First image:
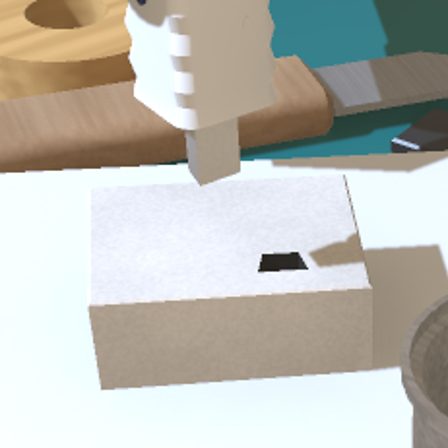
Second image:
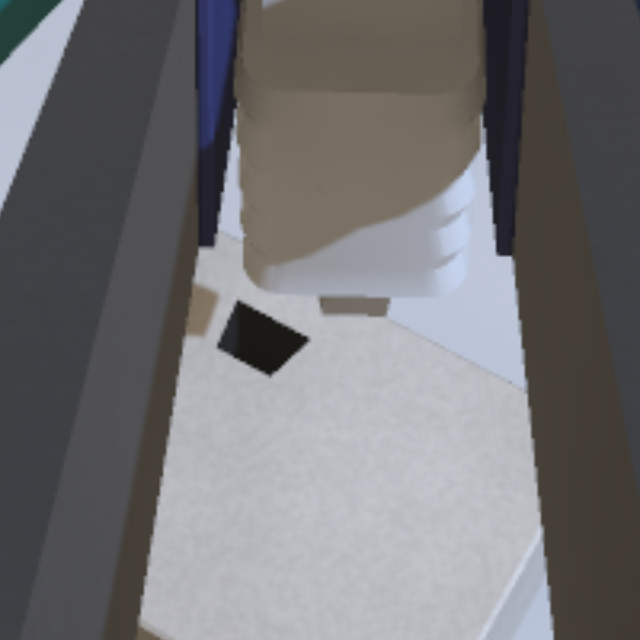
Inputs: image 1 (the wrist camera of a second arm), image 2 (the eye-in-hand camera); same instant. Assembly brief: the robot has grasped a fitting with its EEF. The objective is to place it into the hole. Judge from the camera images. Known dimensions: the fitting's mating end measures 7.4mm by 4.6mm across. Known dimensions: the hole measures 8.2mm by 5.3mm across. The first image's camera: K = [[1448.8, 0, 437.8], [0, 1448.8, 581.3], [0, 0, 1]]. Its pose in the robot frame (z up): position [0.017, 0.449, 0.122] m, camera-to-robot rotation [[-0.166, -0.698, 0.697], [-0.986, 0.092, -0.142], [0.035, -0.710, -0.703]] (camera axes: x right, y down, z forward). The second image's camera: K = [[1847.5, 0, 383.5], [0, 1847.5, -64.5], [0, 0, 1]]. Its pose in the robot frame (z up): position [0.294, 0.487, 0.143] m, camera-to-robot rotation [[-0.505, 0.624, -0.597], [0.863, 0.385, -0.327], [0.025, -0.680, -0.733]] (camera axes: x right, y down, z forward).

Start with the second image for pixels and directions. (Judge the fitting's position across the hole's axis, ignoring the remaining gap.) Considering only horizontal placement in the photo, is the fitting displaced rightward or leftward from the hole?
It's displaced rightward.
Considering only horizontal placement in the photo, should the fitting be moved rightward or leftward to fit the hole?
It should be moved leftward.
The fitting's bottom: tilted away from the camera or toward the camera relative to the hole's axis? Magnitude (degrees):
0.0 deg
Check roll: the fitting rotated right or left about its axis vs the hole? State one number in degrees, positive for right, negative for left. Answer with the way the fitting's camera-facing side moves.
29.7
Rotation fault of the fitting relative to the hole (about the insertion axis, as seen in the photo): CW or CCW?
CCW
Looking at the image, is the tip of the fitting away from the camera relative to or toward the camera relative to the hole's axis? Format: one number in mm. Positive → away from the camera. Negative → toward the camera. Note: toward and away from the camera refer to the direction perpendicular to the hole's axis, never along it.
-5
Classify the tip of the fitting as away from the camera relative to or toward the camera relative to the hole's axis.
Toward
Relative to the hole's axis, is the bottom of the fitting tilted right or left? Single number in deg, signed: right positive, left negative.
0.0
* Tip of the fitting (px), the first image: [212, 173]
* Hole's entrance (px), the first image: [281, 261]
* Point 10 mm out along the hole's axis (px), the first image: [279, 207]
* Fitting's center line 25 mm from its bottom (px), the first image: [198, 12]
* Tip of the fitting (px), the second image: [354, 292]
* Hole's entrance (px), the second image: [258, 340]
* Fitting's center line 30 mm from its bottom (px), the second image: [360, 68]
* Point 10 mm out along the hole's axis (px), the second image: [256, 281]
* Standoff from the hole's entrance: 16 mm
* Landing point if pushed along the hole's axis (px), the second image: [352, 390]
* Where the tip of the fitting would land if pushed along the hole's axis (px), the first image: [219, 265]
